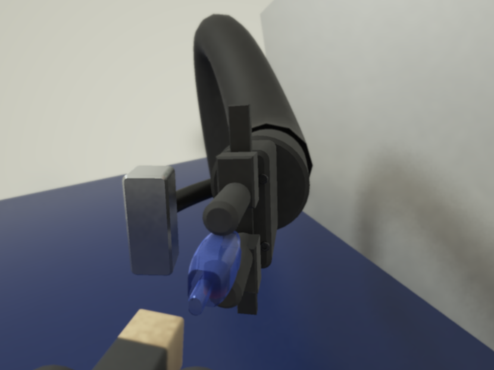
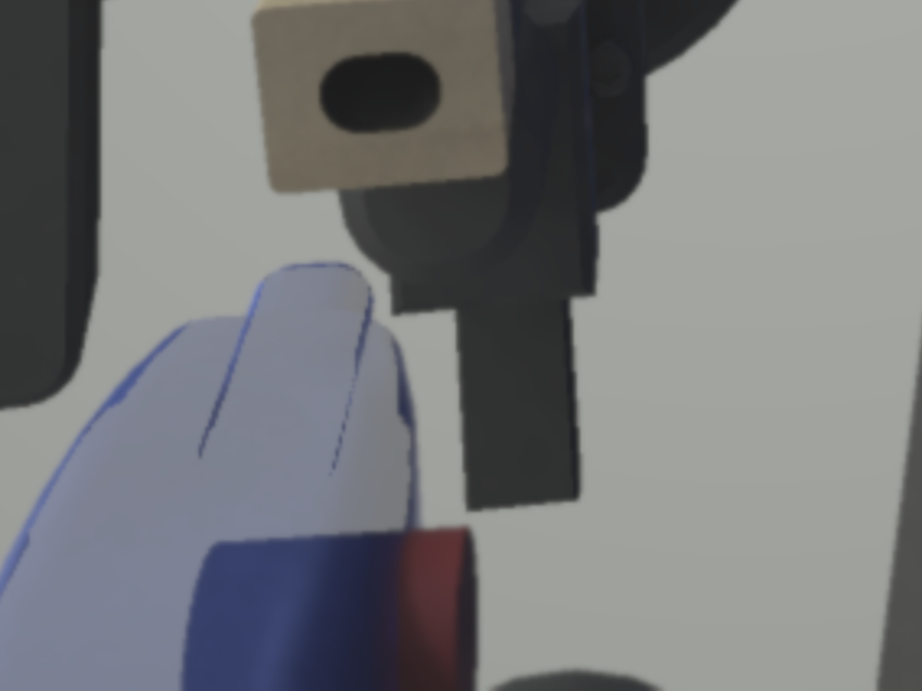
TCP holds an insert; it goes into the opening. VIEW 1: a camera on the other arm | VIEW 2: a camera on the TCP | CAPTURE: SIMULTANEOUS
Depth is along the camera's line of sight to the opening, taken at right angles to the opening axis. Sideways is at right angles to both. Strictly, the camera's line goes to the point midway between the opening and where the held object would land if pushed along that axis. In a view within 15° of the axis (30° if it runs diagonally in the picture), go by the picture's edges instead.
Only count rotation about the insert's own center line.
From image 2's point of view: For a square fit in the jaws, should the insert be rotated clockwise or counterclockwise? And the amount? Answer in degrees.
5° clockwise
